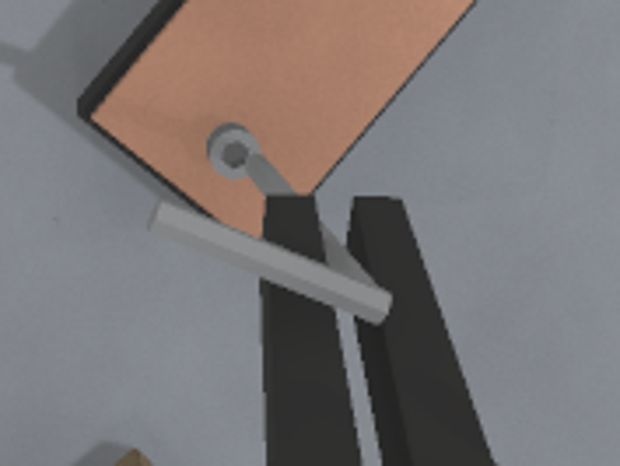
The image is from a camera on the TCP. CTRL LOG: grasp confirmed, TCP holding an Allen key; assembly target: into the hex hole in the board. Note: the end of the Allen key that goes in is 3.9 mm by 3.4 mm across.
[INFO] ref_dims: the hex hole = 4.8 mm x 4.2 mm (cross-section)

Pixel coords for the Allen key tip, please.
(255,163)
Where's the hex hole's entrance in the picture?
(235,154)
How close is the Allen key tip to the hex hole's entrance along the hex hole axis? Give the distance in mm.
Unclear when looking along the axis: roughly 0 to 21 mm. A side view would settle it.
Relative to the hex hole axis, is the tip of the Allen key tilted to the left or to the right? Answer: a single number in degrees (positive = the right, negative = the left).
-1
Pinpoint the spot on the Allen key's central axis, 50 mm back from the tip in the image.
(325,250)
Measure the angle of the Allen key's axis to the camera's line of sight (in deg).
15 degrees
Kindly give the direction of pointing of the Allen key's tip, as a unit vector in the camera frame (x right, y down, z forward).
[-0.07, -0.13, 0.99]
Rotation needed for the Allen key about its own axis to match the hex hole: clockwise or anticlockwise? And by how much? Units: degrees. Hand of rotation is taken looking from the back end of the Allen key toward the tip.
Can't tell exactly from this view: probably between 43 degrees clockwise and 9 degrees clockwise. A closer look or another angle would help.
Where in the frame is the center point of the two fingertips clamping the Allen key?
(329,231)
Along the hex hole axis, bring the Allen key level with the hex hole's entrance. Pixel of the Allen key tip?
(251,157)
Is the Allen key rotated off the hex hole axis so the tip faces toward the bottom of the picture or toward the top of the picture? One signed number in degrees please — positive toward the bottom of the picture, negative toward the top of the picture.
1
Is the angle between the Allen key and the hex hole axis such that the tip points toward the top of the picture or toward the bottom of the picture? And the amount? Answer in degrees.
Down, 1 degree
